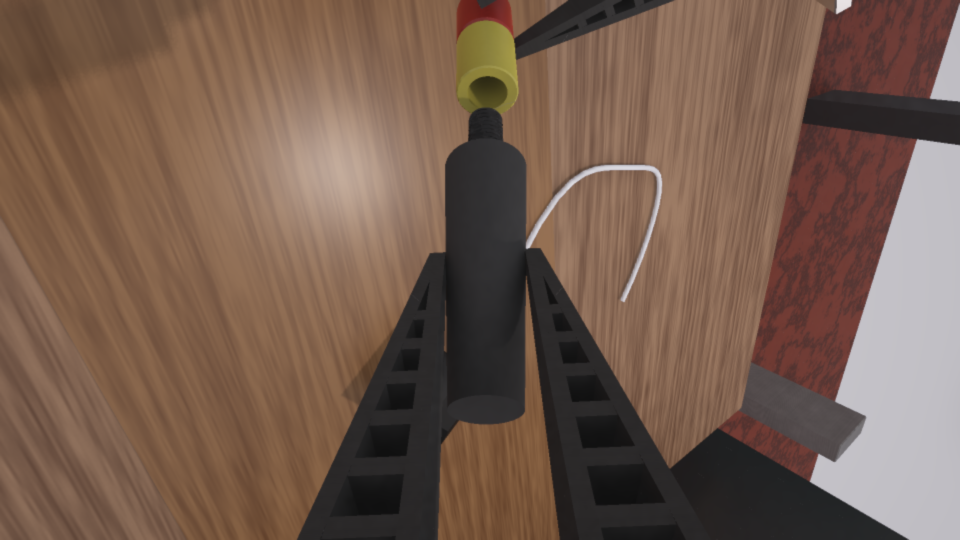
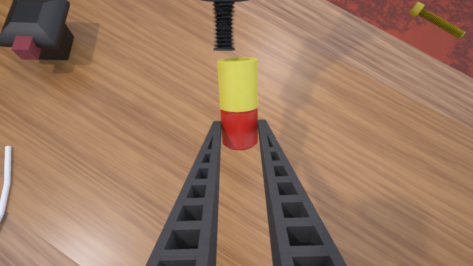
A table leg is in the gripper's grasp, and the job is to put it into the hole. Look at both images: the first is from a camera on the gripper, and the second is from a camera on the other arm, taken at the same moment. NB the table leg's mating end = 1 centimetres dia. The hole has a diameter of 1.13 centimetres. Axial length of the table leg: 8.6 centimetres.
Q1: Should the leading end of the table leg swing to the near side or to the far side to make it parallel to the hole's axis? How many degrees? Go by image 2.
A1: 0.4 degrees to the far side
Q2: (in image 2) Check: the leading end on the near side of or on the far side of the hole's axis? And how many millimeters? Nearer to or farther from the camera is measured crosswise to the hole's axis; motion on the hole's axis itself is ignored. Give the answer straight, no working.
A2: 3.4 mm to the far side
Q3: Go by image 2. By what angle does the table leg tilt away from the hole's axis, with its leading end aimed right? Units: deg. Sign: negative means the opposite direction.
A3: -2.4
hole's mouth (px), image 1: (487, 93)
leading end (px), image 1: (485, 120)
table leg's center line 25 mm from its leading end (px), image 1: (485, 183)
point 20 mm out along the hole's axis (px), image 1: (489, 143)
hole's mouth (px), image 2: (237, 59)
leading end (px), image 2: (224, 50)
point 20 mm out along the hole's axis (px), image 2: (235, 8)
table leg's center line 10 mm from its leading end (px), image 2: (223, 25)
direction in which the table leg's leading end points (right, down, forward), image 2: [-0.01, 0.93, 0.36]
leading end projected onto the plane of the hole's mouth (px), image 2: (224, 59)
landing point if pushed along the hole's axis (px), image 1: (485, 111)
